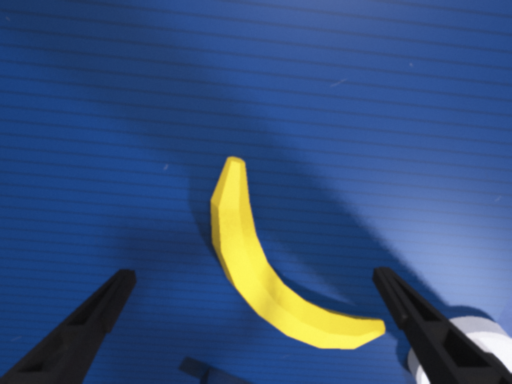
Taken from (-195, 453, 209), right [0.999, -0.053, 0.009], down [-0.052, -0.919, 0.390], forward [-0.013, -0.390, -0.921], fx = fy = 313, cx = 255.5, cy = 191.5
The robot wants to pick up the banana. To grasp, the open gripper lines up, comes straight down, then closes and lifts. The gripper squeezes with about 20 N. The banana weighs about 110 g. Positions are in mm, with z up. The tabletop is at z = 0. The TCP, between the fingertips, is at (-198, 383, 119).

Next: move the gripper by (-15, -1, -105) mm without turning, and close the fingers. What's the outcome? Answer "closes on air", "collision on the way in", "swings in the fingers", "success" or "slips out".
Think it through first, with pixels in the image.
Open fingertips: (168, 177) and (294, 176)
Their height above the table: 14 mm
Way in: clear.
The fingers overlap it by 2 mm from their tips.
They meet a corner or a slope.
That's too steep for friction to hold.
Answer: slips out

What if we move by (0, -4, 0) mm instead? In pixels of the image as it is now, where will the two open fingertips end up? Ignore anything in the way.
(139, 285) and (372, 283)

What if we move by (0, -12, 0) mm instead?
(142, 301) and (369, 299)
